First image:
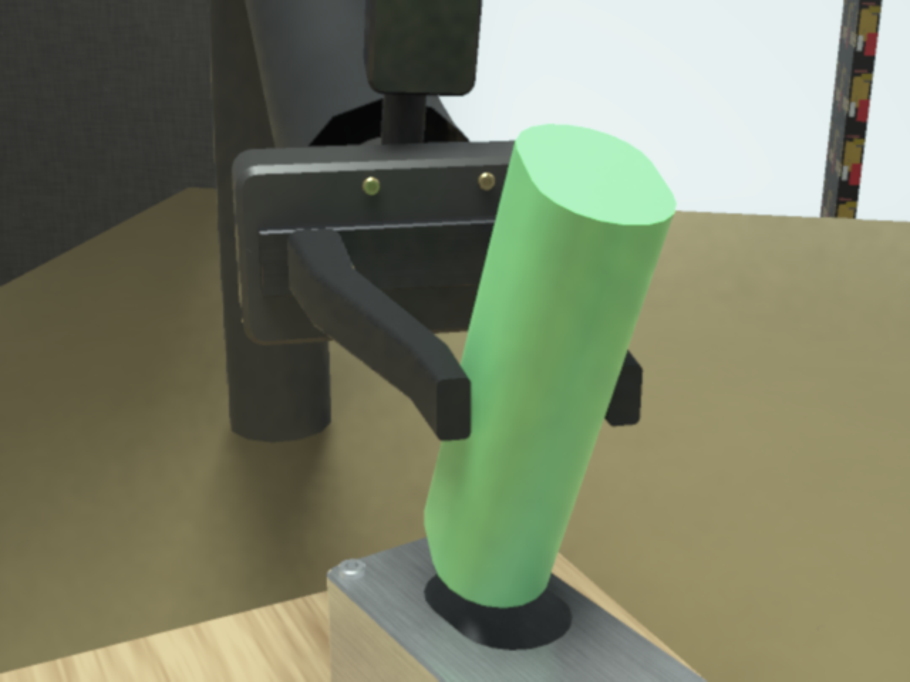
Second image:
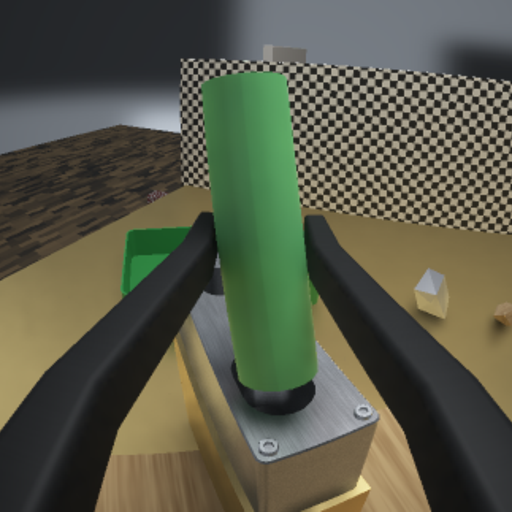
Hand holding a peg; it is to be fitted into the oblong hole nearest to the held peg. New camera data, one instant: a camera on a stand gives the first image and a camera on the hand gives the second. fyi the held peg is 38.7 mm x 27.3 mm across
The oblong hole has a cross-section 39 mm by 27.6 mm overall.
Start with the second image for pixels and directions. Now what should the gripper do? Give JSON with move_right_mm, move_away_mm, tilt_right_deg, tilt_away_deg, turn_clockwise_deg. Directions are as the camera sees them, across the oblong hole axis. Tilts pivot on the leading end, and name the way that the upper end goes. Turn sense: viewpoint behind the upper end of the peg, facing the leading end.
{"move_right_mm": -1.9, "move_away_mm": 4.7, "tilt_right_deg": 8, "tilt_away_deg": -17, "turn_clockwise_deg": -22}
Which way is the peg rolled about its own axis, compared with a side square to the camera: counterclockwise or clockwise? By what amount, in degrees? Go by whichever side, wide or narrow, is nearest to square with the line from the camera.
Clockwise, 3°
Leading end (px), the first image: (485, 543)
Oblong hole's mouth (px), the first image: (496, 603)
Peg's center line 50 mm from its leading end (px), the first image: (535, 371)
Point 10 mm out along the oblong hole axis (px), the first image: (497, 565)
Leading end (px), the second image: (277, 363)
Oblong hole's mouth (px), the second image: (272, 377)
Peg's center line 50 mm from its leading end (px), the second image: (259, 228)
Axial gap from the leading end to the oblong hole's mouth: 13 mm
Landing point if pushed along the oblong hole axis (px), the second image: (276, 386)
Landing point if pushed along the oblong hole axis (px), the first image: (485, 593)
